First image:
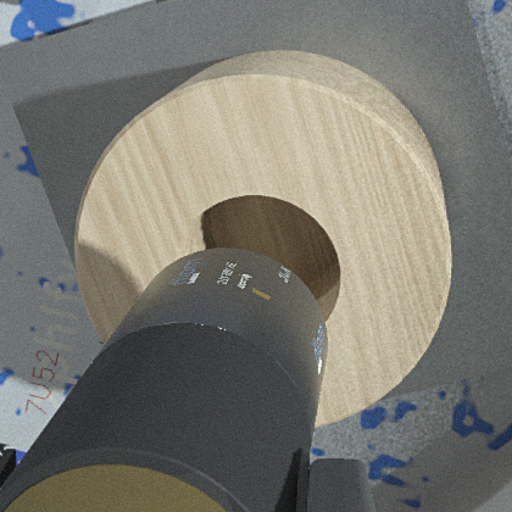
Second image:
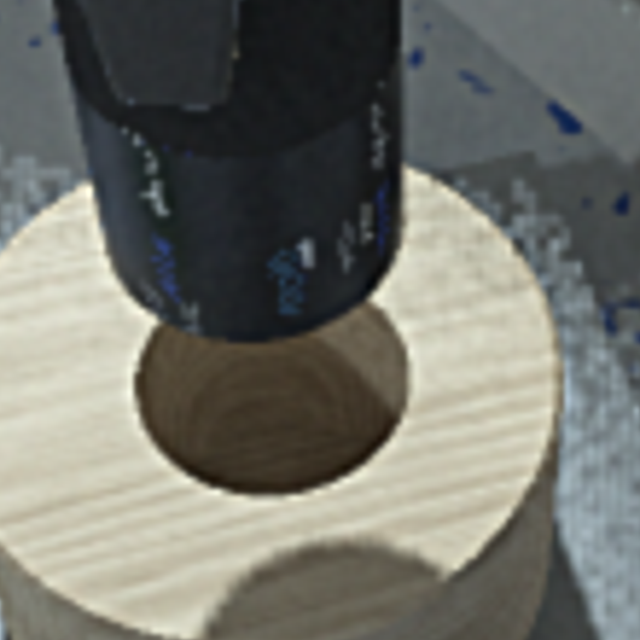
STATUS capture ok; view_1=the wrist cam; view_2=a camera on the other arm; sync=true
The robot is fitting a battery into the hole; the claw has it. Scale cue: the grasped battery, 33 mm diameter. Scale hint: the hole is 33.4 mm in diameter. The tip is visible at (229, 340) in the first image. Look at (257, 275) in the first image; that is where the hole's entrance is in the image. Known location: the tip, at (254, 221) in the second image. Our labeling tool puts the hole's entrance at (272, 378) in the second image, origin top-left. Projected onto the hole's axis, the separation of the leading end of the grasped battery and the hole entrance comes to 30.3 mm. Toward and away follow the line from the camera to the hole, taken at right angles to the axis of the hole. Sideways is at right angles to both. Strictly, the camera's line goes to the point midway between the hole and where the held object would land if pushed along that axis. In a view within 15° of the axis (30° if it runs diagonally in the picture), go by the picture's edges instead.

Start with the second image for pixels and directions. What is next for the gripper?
It's lined up and straight, so guide it straight in.
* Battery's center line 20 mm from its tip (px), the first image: (205, 399)
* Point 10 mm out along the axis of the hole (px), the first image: (249, 294)
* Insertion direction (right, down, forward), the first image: [0.03, -0.23, 0.97]
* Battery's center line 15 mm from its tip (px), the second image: (244, 129)
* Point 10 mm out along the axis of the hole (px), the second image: (267, 330)
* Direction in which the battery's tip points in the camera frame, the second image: [0.01, 0.52, 0.86]
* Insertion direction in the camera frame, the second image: [0.01, 0.52, 0.86]
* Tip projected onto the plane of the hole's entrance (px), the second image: (272, 378)
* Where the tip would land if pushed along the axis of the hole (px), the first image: (257, 275)
